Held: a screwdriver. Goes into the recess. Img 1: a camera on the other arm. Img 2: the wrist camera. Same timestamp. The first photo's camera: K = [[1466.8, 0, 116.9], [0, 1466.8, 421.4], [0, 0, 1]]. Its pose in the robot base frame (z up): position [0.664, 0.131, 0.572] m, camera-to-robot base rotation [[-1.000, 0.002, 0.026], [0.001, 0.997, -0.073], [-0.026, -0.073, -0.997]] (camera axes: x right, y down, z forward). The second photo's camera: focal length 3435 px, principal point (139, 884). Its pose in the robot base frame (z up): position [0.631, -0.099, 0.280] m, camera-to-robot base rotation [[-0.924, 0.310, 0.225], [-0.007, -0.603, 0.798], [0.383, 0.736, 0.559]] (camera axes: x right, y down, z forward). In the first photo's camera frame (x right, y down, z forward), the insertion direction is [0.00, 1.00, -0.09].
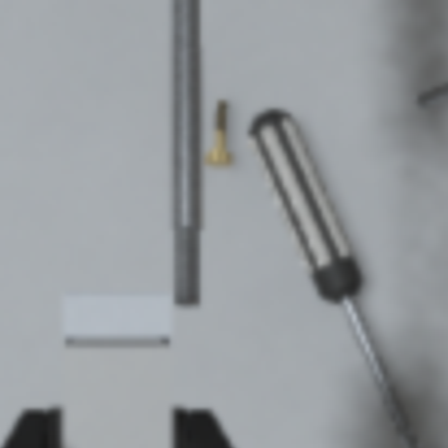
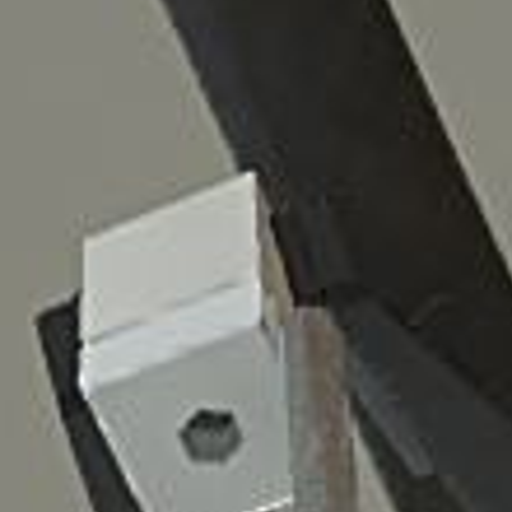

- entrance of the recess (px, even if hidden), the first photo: (117, 300)
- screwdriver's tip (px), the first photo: (187, 305)
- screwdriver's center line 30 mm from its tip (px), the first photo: (186, 81)
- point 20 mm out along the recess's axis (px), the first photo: (117, 146)
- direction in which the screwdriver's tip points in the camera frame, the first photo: [0.00, 1.00, -0.10]
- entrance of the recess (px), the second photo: (211, 437)
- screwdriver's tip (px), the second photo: (311, 328)
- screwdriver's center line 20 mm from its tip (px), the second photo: (324, 478)
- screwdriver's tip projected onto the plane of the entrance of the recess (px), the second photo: (311, 327)
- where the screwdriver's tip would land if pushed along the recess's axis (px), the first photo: (187, 306)
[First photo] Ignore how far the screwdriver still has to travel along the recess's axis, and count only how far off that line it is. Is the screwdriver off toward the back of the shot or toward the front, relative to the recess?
Toward the back
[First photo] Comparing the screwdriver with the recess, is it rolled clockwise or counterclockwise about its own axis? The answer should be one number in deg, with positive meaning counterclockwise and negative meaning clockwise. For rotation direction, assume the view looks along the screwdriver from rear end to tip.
-1
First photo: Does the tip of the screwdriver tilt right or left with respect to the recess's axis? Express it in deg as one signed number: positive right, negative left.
0
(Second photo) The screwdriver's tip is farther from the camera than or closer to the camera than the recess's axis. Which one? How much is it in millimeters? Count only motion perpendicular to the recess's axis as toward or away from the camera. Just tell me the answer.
closer, 7.6 mm
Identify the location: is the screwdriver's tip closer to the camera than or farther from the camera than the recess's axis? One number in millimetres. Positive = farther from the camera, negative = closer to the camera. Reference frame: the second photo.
-7.6
